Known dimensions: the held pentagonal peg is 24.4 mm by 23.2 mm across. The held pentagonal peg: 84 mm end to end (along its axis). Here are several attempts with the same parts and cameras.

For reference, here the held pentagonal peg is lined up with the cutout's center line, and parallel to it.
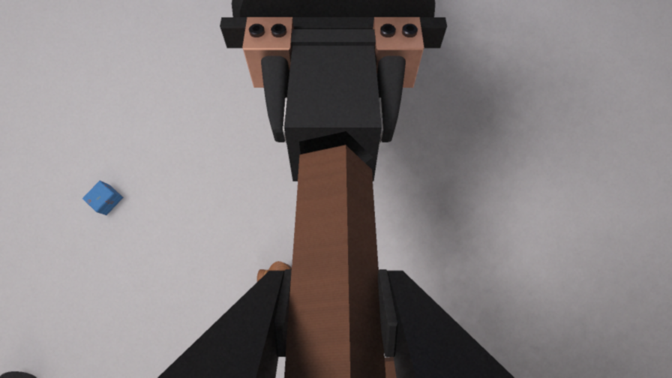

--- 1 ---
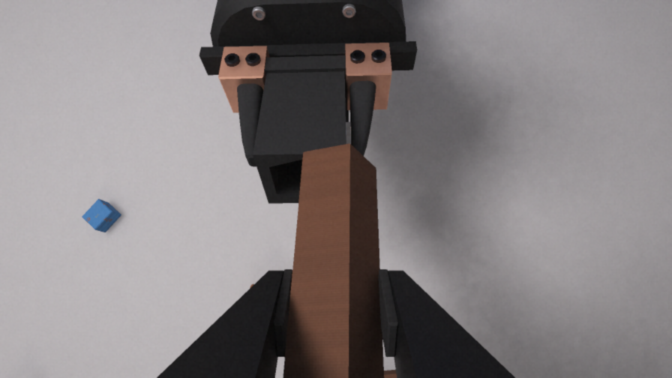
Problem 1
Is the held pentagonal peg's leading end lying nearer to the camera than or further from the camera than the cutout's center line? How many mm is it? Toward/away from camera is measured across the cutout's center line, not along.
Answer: 10 mm nearer
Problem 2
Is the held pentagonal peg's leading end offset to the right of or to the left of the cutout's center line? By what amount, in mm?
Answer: 11 mm right
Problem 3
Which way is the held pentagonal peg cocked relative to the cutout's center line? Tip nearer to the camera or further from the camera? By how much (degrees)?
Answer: 3.4° nearer
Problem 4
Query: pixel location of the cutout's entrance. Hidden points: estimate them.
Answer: [303, 180]
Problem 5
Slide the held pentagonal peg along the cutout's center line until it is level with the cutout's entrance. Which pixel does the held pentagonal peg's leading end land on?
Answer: [336, 162]

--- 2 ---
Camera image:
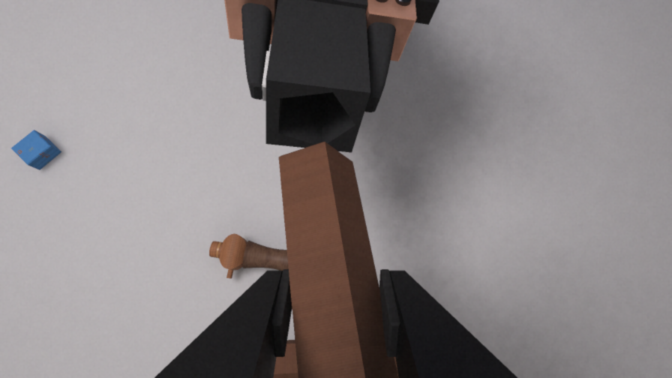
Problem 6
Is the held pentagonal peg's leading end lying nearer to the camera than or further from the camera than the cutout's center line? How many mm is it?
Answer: 10 mm further
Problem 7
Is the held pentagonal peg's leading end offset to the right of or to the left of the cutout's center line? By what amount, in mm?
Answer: 1 mm right
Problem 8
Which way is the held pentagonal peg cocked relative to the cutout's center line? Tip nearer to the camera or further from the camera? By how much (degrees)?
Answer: 0.9° nearer
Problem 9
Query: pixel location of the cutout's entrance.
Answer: [313, 120]
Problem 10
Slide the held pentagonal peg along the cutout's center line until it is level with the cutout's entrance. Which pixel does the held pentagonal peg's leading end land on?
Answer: [314, 140]

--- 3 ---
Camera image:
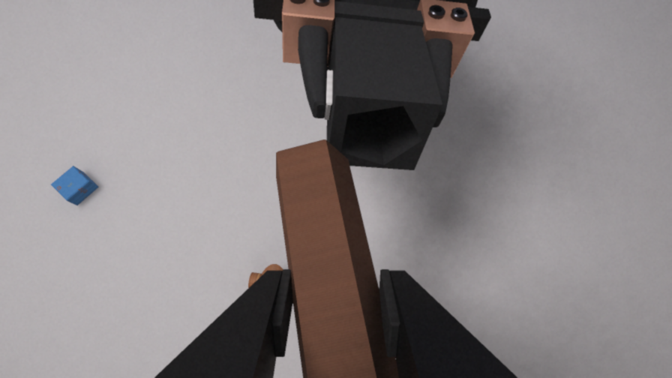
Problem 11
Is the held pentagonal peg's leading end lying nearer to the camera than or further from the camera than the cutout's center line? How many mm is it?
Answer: 7 mm further
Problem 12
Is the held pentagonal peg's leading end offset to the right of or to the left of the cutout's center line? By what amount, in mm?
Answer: 22 mm left
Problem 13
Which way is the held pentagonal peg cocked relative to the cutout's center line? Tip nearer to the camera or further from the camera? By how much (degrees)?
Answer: 11.0° nearer
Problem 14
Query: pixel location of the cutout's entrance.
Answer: [379, 137]
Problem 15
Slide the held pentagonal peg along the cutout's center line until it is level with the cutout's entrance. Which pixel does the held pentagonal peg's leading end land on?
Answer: [309, 154]

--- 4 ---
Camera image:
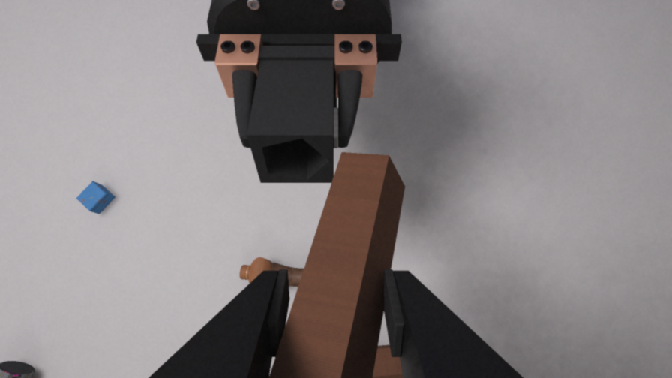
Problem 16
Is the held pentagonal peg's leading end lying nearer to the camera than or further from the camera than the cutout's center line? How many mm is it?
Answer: 12 mm nearer
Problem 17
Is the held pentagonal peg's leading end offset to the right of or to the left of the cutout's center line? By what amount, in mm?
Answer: 26 mm right
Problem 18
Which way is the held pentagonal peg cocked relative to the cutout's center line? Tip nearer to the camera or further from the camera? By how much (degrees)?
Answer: 2.5° further
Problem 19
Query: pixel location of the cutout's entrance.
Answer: [293, 161]
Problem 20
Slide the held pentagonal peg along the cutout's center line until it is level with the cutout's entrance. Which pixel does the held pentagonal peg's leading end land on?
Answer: [366, 141]

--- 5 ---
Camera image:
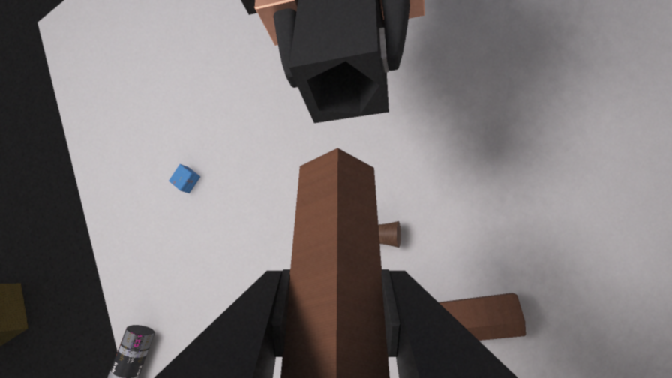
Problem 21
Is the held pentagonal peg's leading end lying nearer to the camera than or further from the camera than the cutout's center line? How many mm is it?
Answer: 9 mm further
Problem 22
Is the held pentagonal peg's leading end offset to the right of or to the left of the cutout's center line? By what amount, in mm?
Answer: 1 mm left
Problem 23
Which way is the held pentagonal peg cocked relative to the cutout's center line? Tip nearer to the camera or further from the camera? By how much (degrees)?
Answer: 7.2° further
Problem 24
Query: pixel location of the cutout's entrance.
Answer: [342, 91]
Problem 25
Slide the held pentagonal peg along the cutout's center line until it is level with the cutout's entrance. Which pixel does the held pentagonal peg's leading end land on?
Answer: [338, 108]

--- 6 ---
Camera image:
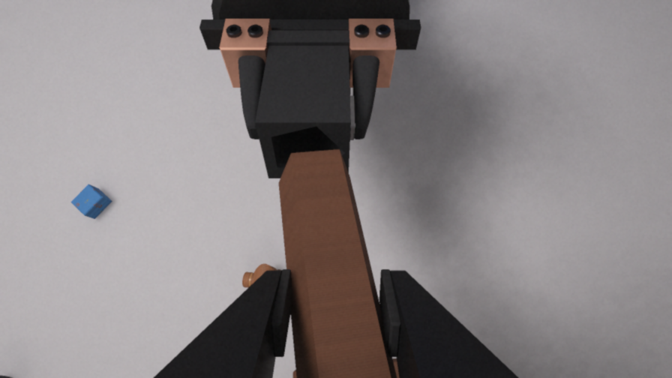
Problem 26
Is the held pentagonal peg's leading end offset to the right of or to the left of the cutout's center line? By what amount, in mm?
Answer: 3 mm right
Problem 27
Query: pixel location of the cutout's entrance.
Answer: [305, 153]
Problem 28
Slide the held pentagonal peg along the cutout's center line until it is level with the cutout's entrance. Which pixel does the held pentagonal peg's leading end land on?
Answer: [315, 153]
